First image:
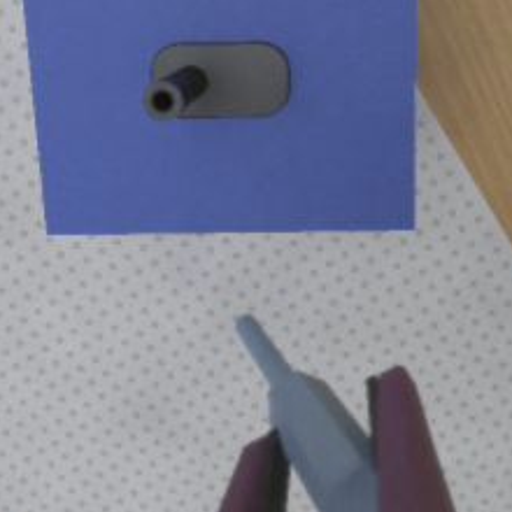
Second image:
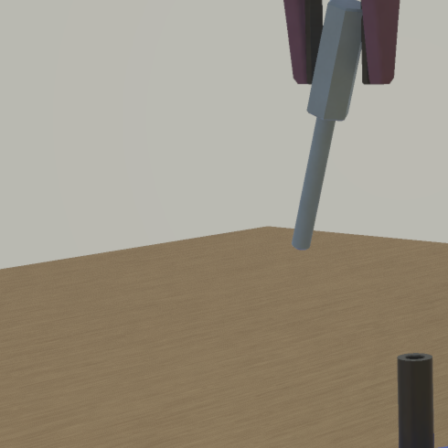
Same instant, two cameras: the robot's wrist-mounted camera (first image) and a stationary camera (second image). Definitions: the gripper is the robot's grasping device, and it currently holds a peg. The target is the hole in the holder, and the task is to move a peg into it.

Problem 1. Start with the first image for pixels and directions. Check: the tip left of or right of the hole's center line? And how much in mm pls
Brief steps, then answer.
Tip at (245, 324), hole at (162, 101)
Gap along the axis ≈ 31.4 mm
Pushed straight in, it lands at (262, 259)
Its miss has a component of 95.5 px right
Scale that way ≈ 4.67 px/mm
Offset = 95.5 / 4.67 = 20.4 mm
Final answer: 20.4 mm right
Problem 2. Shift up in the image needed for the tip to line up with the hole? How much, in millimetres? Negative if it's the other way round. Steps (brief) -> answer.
Tip at (245, 324), hole at (162, 101)
Gap along the axis ≈ 31.4 mm
Pushed straight in, it lands at (262, 259)
Its miss has a component of 157.6 px down in the image
Scale that way ≈ 4.52 px/mm
Offset = 157.6 / 4.52 = 34.9 mm
Final answer: 34.9
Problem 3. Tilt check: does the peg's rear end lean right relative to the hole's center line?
yes
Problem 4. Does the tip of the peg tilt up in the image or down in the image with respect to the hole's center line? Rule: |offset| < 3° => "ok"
down
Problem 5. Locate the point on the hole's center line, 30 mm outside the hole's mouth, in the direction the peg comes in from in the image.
(120, 128)
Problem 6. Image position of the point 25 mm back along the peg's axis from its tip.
(284, 383)
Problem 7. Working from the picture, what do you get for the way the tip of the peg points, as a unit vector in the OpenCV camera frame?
[-0.33, -0.10, 0.94]
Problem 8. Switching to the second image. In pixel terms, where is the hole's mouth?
(414, 356)
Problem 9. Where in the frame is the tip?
(300, 246)
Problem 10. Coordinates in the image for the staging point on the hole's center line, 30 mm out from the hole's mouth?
(412, 231)
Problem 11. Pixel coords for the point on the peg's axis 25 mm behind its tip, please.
(322, 139)
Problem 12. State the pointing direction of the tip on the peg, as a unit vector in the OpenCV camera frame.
[-0.20, 0.92, 0.33]
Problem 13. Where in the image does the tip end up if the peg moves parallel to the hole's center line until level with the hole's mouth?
(303, 392)
